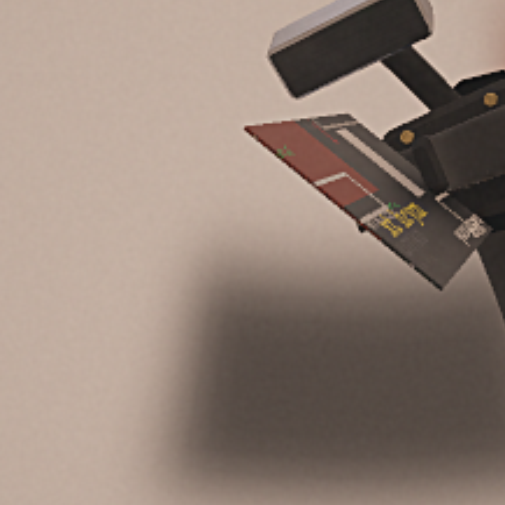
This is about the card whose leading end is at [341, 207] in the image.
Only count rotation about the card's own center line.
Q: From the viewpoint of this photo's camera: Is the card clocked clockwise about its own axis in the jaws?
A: No
